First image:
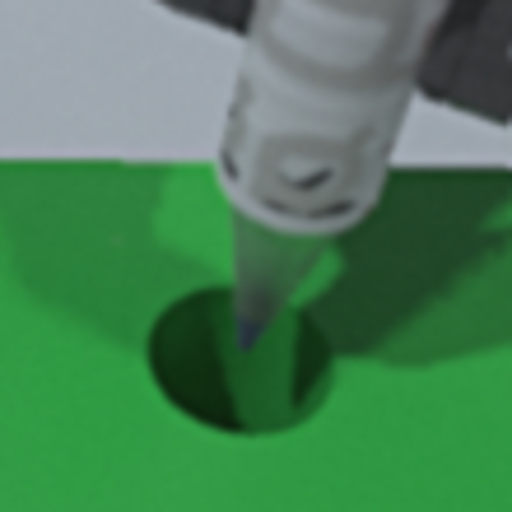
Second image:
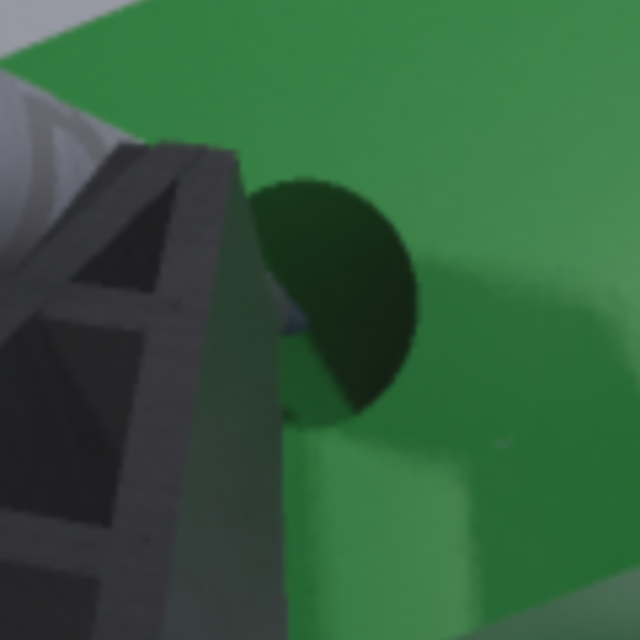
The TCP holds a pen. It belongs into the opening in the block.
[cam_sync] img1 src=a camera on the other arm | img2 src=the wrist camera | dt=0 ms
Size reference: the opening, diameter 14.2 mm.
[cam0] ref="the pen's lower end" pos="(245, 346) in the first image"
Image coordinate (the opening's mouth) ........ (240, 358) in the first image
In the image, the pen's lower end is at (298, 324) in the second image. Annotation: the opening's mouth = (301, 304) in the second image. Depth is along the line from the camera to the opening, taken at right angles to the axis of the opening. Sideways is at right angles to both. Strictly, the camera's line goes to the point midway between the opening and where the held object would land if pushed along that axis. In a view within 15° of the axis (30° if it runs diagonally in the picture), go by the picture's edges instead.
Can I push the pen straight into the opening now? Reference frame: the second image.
Yes. It's lined up and straight, so guide it straight in.
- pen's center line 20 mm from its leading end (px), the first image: (300, 164)
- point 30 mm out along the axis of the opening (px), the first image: (328, 68)
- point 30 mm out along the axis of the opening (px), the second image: (39, 190)
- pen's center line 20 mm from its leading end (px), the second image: (133, 257)
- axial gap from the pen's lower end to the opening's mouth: 0 mm
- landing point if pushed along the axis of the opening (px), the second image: (299, 324)
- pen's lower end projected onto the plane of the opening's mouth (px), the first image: (244, 347)
